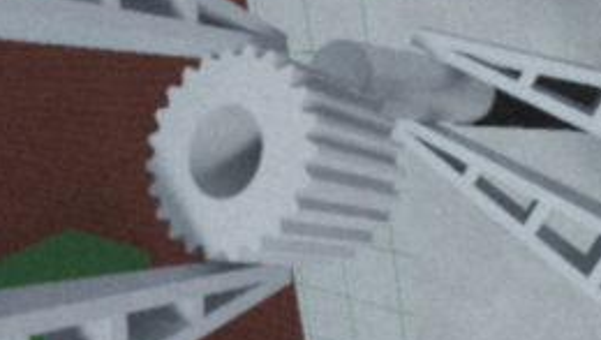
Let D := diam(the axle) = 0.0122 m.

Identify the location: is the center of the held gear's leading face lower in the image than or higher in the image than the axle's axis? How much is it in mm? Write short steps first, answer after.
Leading end at (319, 172), axle at (338, 77)
Gap along the axis ≈ 8.1 mm
Pushed straight on, it lands at (348, 171)
Its miss has a component of 93.3 px down in the image
Scale that way ≈ 6.37 px/mm
Offset = 93.3 / 6.37 = 14.6 mm
Final answer: Lower, 14.6 mm
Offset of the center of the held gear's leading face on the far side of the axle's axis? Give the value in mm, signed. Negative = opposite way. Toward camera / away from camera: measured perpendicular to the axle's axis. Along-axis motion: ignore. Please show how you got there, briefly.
Leading end at (319, 172), axle at (338, 77)
Gap along the axis ≈ 8.1 mm
Pushed straight on, it lands at (348, 171)
Its miss has a component of 14.7 px toward the camera
Scale that way ≈ 5.51 px/mm
Offset = 14.7 / 5.51 = 2.7 mm
Final answer: -2.7
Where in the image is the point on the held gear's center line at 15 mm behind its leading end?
(259, 159)
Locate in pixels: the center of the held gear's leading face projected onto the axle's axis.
(309, 74)
